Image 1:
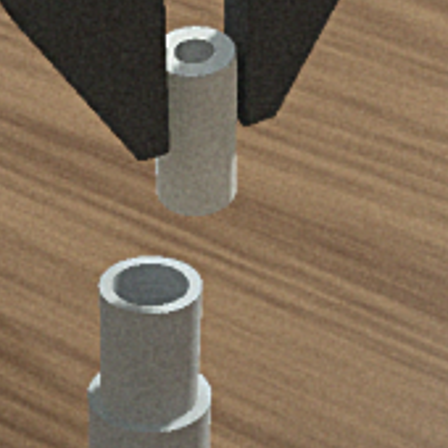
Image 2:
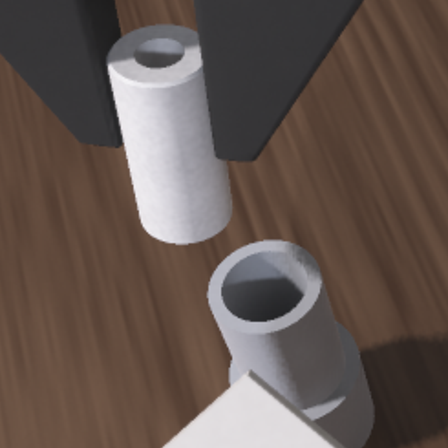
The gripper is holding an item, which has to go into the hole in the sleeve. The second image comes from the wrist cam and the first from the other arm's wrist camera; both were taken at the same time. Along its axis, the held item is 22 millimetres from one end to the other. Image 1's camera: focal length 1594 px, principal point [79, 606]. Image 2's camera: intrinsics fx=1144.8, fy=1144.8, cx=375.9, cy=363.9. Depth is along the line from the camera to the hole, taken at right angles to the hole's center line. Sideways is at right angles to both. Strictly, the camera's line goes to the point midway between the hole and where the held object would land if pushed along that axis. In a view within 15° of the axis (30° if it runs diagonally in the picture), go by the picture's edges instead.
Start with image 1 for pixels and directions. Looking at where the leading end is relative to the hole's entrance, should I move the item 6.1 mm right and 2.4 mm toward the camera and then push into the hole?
Not yet. That move goes the wrong way. Swing the item's tail end 2 deg right and 10 deg away from the camera, pivoting on its leading end. Move the item 6.1 mm left and 2.4 mm toward the camera. Then push it straight in.
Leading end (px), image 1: [196, 189]
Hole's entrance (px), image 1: [150, 284]
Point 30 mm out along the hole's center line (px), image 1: [152, 84]
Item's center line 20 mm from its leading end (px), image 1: [194, 64]
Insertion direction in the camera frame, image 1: [0.02, 0.72, 0.70]
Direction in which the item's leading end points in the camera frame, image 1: [0.07, 0.58, 0.81]
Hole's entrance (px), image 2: [264, 285]
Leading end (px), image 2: [186, 211]
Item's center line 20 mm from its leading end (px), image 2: [162, 69]
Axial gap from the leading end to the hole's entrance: 13.6 mm
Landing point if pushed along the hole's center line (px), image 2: [215, 280]
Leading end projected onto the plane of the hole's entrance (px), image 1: [193, 275]

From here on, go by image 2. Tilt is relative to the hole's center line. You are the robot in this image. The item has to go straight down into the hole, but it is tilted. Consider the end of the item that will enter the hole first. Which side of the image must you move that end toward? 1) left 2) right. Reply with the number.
2
